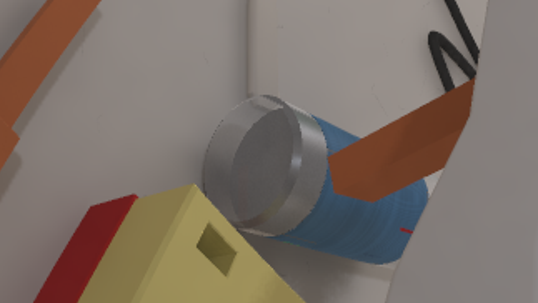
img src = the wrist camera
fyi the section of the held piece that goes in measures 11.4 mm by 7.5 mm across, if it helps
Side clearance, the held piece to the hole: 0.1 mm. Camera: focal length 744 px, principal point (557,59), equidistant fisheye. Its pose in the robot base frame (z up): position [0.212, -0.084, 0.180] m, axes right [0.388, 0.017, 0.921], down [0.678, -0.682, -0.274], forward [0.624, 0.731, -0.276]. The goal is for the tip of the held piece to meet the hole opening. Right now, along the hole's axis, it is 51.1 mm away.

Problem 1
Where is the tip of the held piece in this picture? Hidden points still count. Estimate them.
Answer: (349,180)

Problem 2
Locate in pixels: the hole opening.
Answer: (218,249)

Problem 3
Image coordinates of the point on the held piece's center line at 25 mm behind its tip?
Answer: (451,128)

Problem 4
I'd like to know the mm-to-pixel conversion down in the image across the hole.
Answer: 4.1

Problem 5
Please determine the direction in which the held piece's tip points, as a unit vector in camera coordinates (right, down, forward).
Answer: [-0.85, 0.45, 0.27]

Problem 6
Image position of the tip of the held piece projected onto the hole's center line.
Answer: (388,214)

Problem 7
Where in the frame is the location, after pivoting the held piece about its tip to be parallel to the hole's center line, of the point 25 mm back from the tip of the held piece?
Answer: (461,152)

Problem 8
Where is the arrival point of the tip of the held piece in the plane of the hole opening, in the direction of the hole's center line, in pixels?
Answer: (178,222)

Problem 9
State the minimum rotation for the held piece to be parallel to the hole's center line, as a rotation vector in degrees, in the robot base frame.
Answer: [7, 8, 0]

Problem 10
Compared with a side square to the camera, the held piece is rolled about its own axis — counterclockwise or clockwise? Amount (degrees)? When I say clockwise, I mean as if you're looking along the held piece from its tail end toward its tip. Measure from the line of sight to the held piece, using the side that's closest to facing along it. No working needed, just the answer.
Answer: clockwise, 27°

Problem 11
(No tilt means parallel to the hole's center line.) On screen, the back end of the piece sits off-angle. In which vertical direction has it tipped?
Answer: Up

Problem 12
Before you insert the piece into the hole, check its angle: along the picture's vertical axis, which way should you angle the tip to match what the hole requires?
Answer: Up

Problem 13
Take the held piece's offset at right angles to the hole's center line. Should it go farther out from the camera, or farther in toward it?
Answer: Farther out from the camera, 11.1 mm.

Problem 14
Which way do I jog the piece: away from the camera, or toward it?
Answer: away

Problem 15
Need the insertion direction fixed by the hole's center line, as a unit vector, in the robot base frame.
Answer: [0.00, 0.00, -1.00]

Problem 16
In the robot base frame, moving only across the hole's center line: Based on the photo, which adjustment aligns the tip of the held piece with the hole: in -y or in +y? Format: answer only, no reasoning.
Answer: +y

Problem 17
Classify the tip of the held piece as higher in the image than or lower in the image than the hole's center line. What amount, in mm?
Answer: higher, 8.3 mm

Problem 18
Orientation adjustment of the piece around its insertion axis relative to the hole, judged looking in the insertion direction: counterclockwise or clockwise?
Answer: clockwise

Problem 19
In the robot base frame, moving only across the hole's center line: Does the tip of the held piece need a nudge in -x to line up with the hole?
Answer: no

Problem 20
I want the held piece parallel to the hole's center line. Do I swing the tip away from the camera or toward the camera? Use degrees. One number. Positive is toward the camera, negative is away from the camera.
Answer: 1
